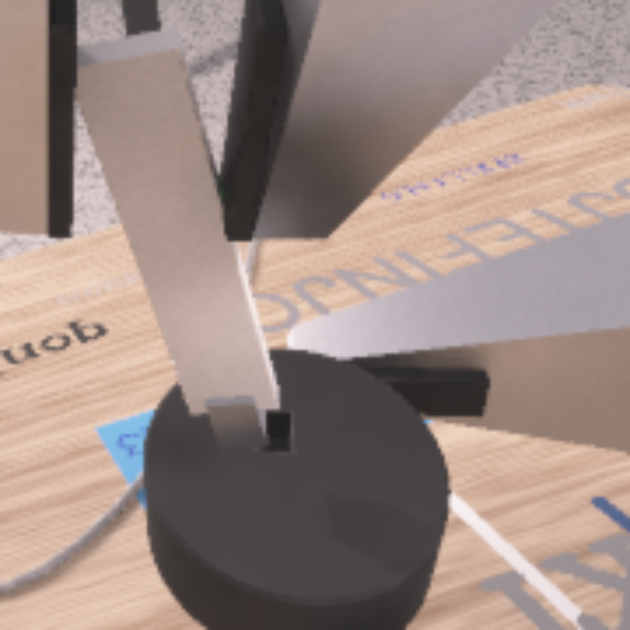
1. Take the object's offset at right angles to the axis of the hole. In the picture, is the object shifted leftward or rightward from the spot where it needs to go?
It's shifted leftward.
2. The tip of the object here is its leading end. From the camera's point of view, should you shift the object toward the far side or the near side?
The far side
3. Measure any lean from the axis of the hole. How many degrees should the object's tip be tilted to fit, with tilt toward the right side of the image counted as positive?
-11°
